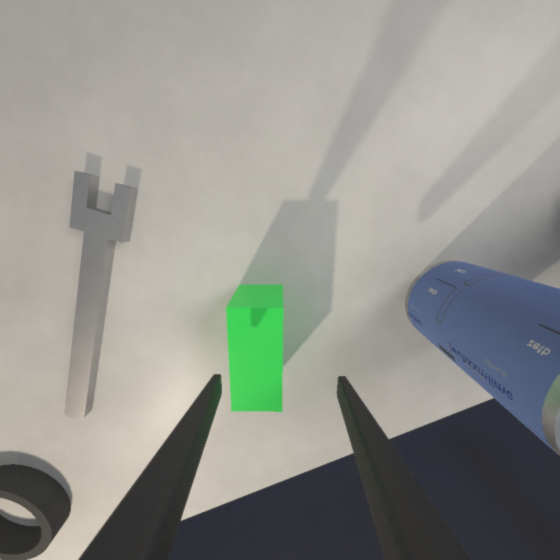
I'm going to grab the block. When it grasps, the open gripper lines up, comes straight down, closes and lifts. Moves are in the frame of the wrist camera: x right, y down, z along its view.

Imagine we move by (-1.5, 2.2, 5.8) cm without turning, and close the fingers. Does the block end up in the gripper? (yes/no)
yes

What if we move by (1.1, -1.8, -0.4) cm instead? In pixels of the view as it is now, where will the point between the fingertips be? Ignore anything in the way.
(299, 353)

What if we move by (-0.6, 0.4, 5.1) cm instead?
(271, 362)

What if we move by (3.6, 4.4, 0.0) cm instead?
(343, 463)

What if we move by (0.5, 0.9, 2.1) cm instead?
(286, 385)

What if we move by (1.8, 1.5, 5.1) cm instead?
(302, 376)

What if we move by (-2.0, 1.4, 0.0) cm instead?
(243, 409)

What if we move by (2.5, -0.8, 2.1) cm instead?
(318, 358)

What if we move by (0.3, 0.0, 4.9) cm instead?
(284, 358)
